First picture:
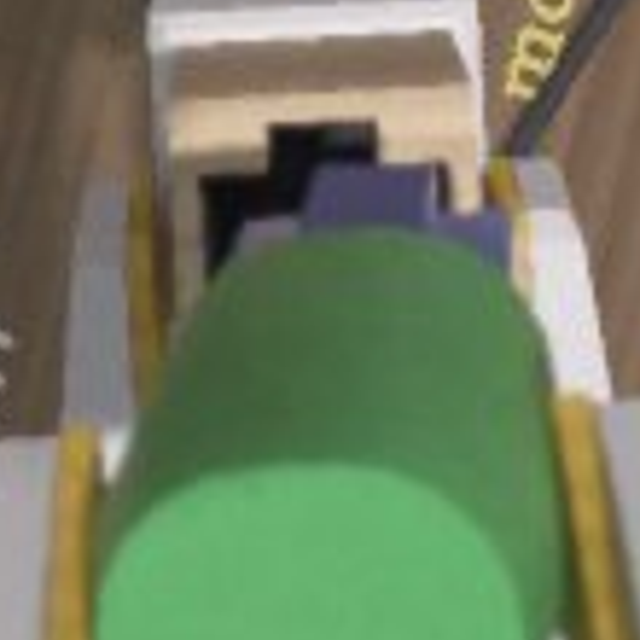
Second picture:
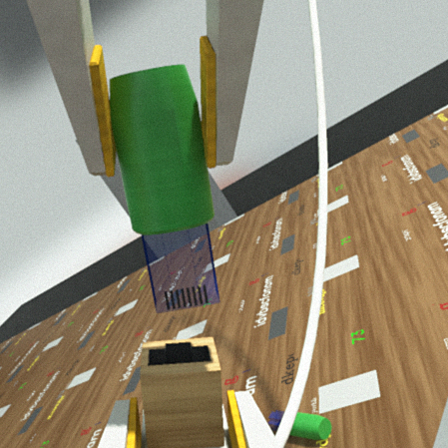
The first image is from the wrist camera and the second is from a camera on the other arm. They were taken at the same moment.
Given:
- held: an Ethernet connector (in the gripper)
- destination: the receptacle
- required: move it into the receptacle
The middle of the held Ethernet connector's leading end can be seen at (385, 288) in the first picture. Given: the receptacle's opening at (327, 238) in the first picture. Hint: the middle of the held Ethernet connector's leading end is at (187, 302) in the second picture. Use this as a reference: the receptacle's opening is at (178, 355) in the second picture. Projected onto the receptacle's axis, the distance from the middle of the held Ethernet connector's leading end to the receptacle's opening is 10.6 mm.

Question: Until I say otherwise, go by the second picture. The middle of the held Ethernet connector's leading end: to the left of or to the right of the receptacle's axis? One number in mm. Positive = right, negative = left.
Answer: 2.3

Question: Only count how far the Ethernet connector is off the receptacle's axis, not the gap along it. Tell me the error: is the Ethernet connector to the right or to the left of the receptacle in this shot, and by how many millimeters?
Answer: To the right, 2.3 millimeters

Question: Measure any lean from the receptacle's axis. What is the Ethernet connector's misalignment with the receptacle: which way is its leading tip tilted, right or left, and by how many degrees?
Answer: Right, 5.5 degrees

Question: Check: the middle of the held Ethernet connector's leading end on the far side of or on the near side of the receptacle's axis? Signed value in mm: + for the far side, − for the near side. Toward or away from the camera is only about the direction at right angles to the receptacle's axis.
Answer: 0.2
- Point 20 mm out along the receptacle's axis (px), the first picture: (337, 357)
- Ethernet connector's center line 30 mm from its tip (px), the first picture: (334, 527)
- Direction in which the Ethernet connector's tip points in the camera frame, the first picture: [0.09, -0.05, 0.99]
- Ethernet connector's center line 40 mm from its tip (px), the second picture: (147, 75)
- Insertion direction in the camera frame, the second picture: [0.08, 0.95, 0.29]
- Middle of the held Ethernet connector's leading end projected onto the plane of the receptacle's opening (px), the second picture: (190, 353)
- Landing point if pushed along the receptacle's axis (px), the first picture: (376, 231)

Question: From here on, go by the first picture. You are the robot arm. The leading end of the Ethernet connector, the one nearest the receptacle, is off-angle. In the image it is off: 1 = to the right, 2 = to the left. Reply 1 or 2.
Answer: 1

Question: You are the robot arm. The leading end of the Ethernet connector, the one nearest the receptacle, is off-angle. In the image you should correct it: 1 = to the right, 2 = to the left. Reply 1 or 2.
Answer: 2
